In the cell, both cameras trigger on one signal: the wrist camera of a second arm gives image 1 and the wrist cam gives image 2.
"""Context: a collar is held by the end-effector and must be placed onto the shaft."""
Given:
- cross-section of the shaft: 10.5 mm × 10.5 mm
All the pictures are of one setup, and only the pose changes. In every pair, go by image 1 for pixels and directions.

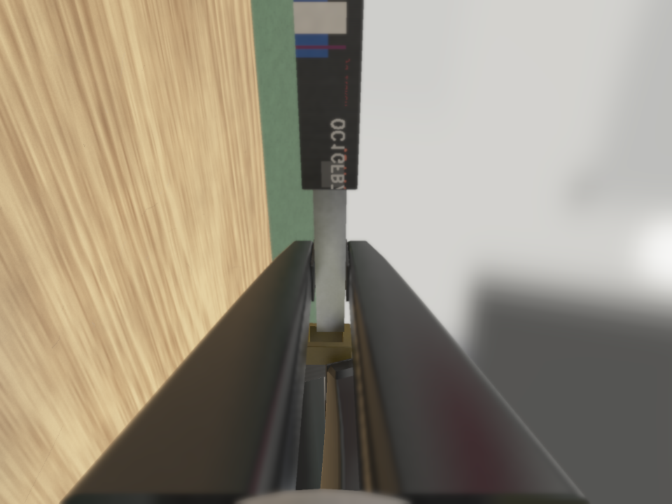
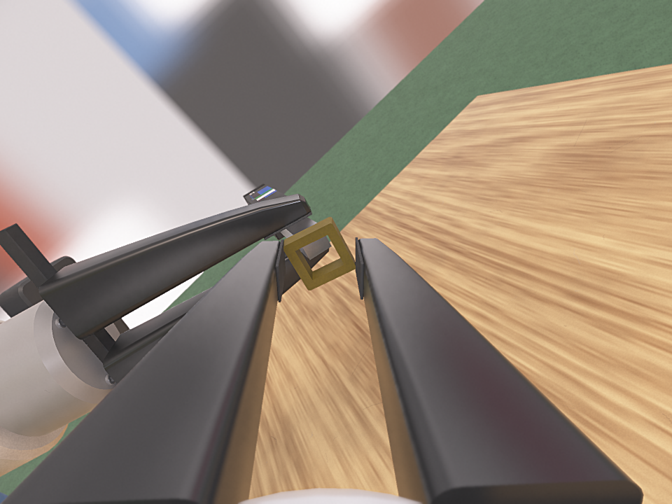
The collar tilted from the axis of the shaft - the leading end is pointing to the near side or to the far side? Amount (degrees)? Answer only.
Far side, 18 degrees

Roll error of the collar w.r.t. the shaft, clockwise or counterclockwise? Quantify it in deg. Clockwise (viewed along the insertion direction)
0 degrees

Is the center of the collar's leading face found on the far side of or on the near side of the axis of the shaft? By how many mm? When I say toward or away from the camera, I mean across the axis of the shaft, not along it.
Near side, 0.5 mm

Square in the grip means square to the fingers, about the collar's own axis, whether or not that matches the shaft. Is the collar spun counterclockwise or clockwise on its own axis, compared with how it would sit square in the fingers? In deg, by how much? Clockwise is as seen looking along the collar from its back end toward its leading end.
Counterclockwise, 26 degrees
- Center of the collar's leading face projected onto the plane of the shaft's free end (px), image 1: (326, 323)

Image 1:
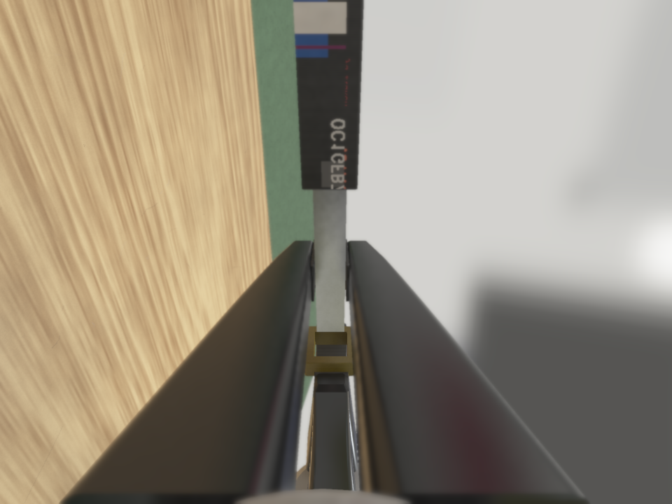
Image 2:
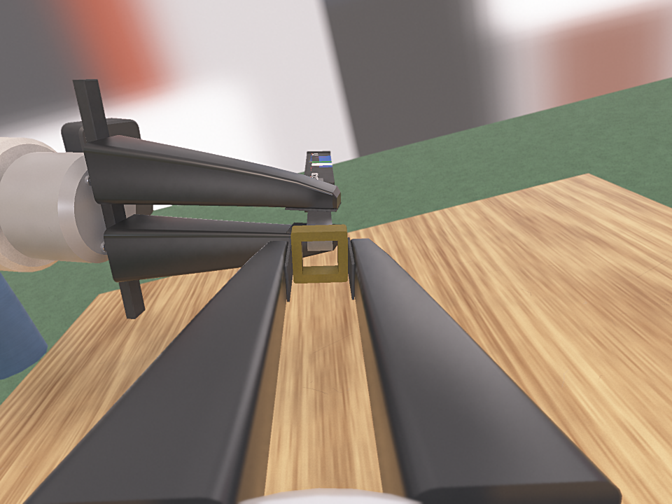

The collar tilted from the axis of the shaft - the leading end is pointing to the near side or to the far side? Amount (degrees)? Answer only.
0 degrees

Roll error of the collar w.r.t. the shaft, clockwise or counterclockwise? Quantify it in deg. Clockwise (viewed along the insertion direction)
0 degrees

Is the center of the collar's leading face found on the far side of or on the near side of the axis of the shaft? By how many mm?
0.0 mm

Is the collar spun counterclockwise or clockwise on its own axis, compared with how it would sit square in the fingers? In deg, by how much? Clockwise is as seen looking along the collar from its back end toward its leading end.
0 degrees
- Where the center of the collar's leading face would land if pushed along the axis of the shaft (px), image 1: (330, 322)

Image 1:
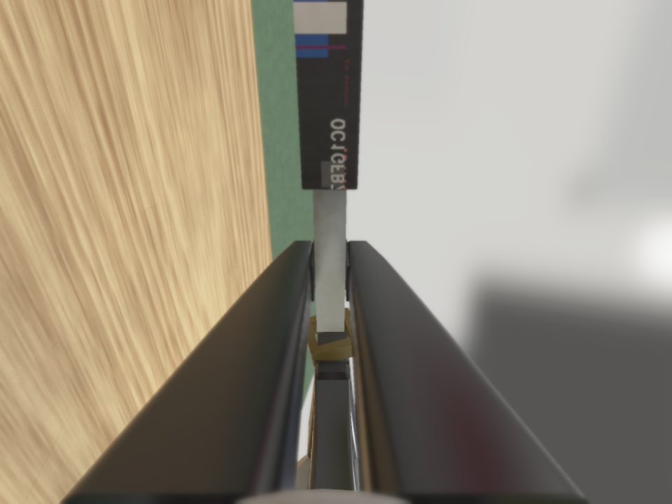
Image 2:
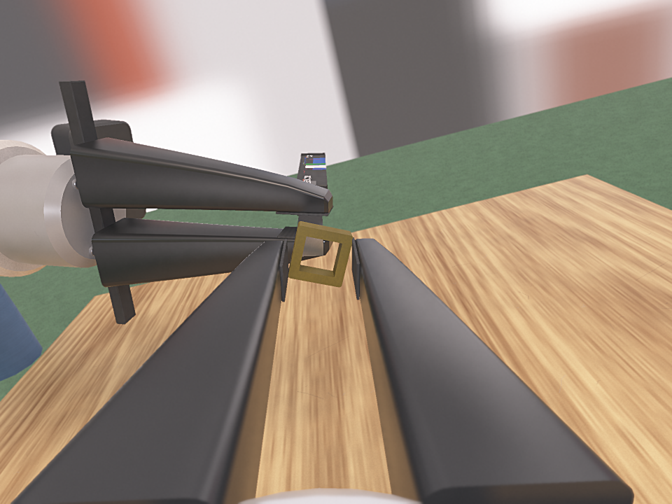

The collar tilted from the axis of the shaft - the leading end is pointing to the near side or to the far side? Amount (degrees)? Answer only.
Near side, 3 degrees

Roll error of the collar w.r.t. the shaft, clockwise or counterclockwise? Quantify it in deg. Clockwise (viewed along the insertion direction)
Clockwise, 14 degrees

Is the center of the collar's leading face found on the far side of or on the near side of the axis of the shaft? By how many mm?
Far side, 3.8 mm

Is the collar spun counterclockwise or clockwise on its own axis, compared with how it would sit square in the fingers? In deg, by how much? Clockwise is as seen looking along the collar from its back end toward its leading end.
Clockwise, 14 degrees
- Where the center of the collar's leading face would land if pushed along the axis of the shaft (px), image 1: (330, 315)

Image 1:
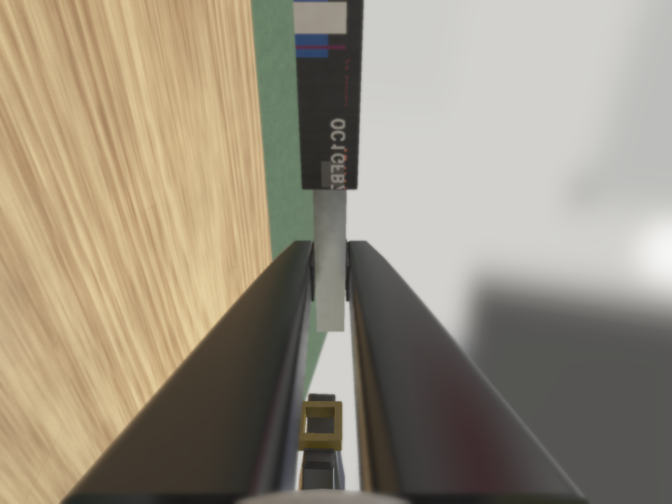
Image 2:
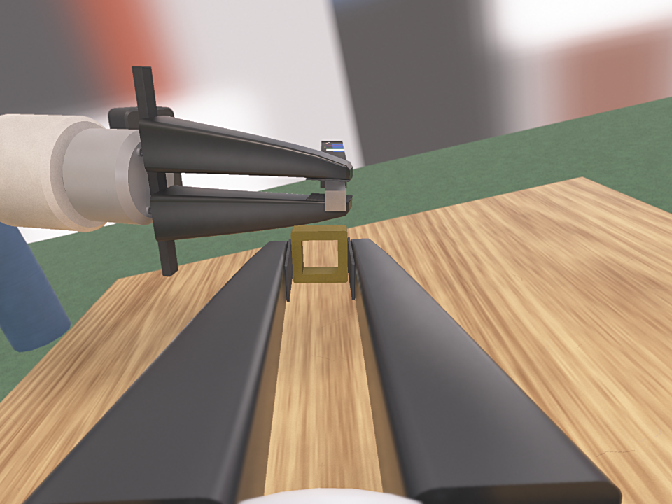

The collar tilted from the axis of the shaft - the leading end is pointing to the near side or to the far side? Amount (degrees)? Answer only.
Far side, 1 degree

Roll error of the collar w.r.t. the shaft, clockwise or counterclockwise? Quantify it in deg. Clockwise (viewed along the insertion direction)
Counterclockwise, 1 degree

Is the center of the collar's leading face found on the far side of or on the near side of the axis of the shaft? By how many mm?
Near side, 6.5 mm

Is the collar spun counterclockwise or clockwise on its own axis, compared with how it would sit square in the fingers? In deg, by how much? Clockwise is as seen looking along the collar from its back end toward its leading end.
0 degrees
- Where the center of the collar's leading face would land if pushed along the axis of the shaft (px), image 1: (316, 334)
